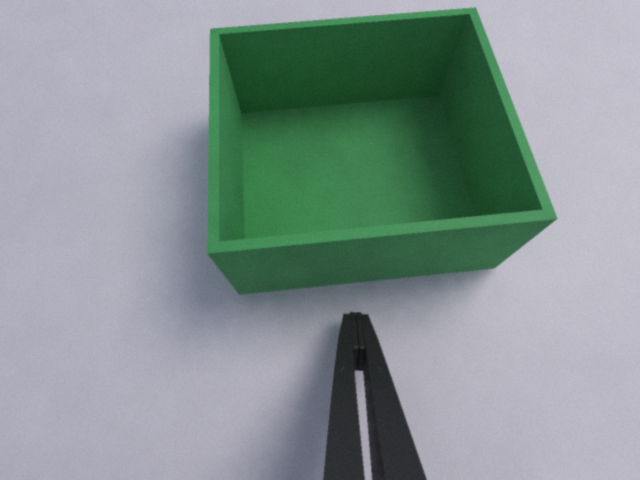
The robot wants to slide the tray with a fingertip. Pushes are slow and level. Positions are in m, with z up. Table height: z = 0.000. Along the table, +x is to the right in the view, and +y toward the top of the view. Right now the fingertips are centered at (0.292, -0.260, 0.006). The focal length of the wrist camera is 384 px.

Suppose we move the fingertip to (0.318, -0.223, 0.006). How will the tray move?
It slides, and turns counterclockwise by about 15° (seen from above).
